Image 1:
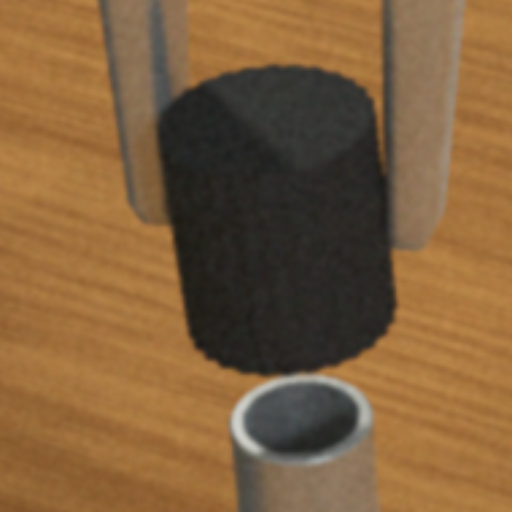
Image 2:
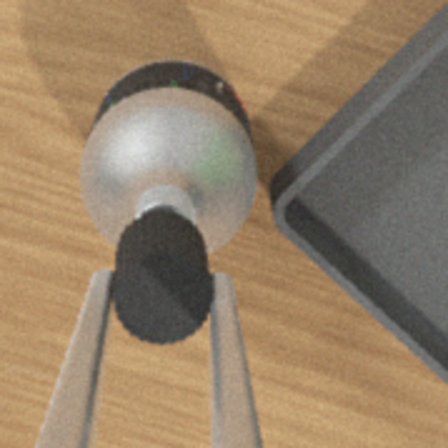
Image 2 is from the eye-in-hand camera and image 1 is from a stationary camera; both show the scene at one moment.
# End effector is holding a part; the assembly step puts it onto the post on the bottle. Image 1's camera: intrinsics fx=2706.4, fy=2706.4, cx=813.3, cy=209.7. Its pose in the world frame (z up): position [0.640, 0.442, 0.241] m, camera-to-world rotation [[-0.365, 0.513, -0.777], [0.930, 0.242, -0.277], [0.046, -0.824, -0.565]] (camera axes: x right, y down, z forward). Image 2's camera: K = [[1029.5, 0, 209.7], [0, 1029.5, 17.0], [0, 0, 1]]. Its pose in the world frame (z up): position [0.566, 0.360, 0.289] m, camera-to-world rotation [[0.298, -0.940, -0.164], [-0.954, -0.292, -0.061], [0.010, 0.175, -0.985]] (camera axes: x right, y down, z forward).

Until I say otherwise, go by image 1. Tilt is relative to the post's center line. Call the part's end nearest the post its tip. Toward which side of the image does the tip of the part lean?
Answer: Right

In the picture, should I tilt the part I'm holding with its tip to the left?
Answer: Yes

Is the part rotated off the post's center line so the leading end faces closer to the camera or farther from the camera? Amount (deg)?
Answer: closer, 2°
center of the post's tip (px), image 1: (301, 417)
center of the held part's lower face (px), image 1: (292, 315)
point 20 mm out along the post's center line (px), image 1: (285, 217)
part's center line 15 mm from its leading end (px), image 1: (271, 156)
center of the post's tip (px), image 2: (163, 231)
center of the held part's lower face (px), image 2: (161, 253)
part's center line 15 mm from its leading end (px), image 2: (162, 290)
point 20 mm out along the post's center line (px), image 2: (159, 275)
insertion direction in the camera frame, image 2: [-0.01, -0.17, 0.98]
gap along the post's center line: 10.6 mm
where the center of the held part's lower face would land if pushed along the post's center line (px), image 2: (163, 231)
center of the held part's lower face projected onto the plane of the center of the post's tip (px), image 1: (300, 418)

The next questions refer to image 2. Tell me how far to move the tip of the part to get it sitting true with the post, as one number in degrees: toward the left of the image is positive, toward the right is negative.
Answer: -3°
